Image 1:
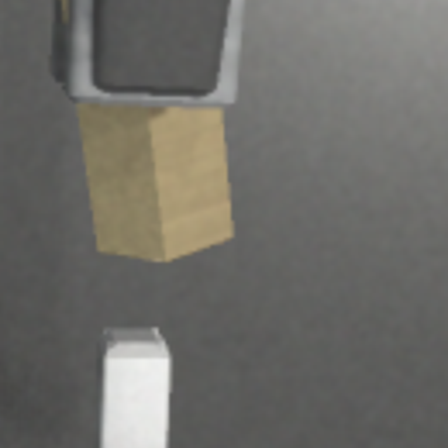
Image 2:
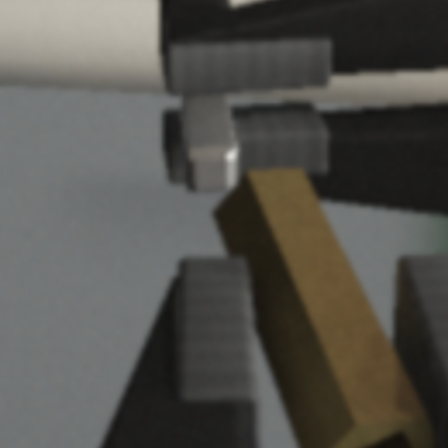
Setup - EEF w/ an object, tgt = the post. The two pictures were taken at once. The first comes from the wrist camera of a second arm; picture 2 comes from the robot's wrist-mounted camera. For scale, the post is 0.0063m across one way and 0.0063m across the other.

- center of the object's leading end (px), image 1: [164, 231]
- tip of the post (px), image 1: [134, 335]
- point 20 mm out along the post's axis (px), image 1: [141, 125]
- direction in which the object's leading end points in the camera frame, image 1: [0.17, 0.90, 0.41]
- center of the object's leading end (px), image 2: [265, 208]
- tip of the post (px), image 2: [211, 174]
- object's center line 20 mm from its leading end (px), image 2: [321, 335]
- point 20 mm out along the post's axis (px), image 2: [221, 262]
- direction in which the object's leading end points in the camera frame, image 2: [-0.23, -0.50, 0.84]
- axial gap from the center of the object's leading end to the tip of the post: 11.5 mm
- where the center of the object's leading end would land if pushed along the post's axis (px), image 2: [256, 161]
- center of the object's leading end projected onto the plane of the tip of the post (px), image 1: [158, 356]
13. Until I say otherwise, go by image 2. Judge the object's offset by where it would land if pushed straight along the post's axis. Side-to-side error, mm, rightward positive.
5.8 mm
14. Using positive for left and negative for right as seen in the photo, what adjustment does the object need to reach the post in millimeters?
+5.8 mm
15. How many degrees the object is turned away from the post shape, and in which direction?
23° counterclockwise
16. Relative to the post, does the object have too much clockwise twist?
No.
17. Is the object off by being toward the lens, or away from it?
Toward the lens, 0.8 mm.
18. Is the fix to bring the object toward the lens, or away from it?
Away from the lens, 0.8 mm.
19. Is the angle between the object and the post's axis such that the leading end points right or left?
left
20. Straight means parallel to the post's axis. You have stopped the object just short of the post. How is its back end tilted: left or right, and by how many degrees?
Right, 9°
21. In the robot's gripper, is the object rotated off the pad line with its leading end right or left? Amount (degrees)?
left, 13°
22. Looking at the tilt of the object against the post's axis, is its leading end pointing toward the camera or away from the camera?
toward
